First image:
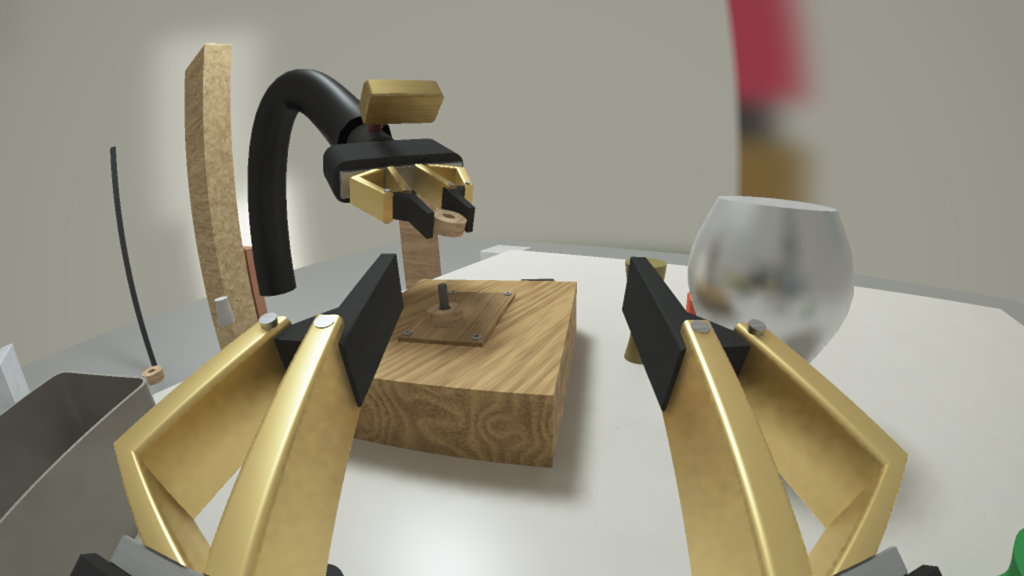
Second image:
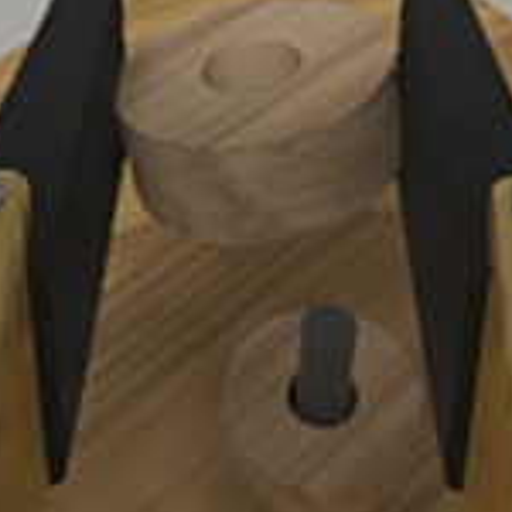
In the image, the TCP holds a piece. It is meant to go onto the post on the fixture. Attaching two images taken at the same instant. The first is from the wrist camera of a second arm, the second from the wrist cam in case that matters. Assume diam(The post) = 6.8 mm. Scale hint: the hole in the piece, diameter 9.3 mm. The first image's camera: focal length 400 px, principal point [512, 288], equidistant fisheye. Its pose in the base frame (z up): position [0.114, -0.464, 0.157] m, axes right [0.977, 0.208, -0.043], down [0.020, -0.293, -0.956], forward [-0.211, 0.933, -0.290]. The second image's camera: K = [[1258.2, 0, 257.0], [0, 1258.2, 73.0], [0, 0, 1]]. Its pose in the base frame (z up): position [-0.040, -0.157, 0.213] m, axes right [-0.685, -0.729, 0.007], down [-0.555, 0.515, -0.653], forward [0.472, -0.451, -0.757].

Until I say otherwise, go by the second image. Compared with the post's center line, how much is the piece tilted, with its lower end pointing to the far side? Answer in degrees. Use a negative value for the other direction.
-18

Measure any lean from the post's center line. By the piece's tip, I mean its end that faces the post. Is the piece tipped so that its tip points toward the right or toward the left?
Its tip points toward the right.

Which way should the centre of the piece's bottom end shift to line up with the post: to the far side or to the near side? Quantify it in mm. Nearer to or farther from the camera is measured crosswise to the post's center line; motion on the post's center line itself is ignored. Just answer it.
4.0 mm to the far side

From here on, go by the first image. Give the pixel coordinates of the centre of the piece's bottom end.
[445, 229]

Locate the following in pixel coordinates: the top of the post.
[442, 283]

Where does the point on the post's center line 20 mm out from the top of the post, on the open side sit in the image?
[439, 256]

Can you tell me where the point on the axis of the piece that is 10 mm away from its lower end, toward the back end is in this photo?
[448, 216]

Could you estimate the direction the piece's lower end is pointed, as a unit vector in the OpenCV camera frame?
[-0.28, 0.86, 0.43]

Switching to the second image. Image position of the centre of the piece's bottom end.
[269, 160]

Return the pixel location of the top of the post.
[329, 325]

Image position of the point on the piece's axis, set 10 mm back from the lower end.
[251, 69]

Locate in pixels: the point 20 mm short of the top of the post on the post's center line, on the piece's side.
[338, 230]

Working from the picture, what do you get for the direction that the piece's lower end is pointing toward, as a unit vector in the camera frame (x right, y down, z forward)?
[0.16, 0.85, 0.50]

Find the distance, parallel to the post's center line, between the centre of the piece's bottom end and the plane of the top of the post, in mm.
36.9 mm

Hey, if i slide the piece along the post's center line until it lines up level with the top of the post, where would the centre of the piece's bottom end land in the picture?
[264, 351]

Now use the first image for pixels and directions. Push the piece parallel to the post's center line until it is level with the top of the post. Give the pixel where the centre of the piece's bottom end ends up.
[449, 280]

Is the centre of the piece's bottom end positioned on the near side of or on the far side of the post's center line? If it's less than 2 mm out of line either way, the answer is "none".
far side

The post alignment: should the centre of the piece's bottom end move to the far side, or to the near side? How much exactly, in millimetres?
6.3 mm to the near side
